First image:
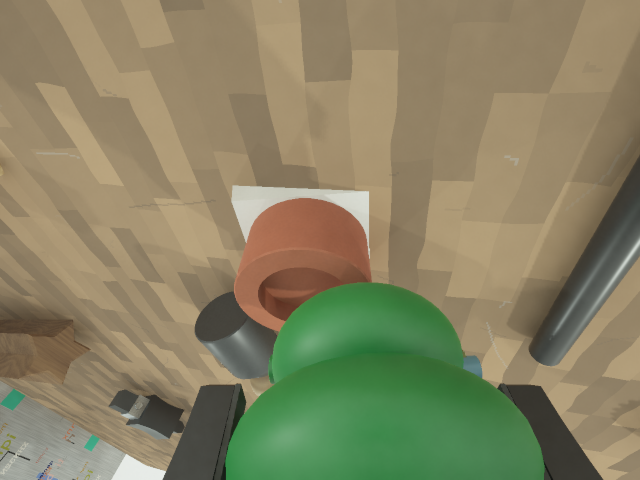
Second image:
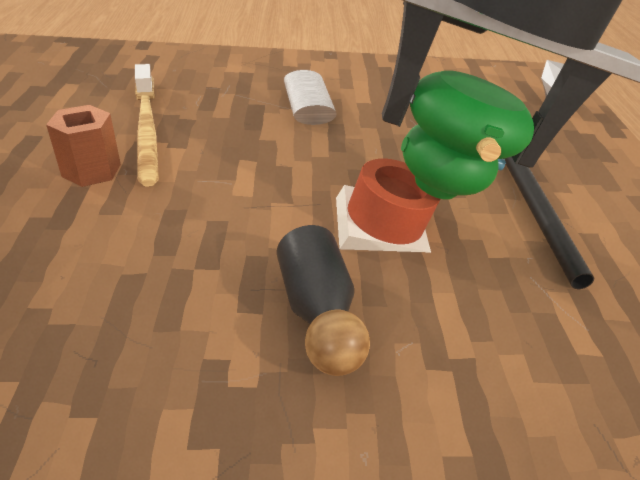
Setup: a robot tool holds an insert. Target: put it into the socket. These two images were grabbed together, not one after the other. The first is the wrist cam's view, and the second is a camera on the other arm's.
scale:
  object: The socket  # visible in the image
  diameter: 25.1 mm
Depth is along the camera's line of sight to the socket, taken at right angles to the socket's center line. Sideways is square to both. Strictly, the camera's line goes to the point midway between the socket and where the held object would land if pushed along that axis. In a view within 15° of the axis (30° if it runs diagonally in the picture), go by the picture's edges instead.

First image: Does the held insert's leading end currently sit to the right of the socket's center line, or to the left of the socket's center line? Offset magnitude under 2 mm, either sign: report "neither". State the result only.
right
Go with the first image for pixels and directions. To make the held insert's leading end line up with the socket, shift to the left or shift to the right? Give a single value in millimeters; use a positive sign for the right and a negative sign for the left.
-15
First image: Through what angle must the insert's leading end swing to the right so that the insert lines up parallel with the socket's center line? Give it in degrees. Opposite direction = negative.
1
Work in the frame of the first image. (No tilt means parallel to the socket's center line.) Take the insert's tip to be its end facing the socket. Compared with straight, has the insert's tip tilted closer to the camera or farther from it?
Farther from the camera.
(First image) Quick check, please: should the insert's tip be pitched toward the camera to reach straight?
Yes
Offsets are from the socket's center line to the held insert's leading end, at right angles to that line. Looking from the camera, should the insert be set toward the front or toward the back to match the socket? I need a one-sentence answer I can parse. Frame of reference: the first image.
It should be set toward the front.
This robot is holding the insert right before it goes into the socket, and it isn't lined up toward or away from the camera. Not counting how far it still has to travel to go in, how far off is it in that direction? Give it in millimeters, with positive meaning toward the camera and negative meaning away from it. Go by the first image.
-1 mm
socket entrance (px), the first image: (303, 298)
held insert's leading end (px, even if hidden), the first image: (358, 308)
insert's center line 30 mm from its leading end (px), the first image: (372, 427)
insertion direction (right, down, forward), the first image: [0.02, -0.67, 0.74]
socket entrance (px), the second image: (401, 182)
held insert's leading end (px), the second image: (434, 187)
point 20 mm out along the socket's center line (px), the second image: (418, 145)
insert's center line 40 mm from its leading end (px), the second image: (474, 106)
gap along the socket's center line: 2 mm
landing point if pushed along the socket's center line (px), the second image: (432, 192)
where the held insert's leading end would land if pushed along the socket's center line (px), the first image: (358, 301)
